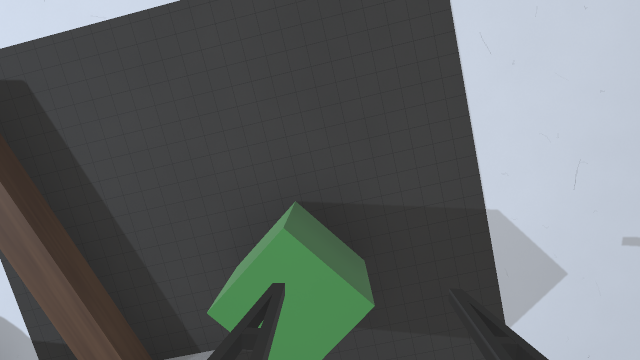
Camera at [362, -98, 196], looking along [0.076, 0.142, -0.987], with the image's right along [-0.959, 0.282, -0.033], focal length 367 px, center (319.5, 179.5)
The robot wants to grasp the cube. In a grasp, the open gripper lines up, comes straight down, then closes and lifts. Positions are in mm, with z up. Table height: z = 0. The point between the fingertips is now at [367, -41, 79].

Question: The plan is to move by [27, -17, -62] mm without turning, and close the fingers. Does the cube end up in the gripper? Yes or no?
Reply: No

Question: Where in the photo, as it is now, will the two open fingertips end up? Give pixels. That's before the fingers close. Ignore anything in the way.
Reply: [240, 216] and [349, 219]
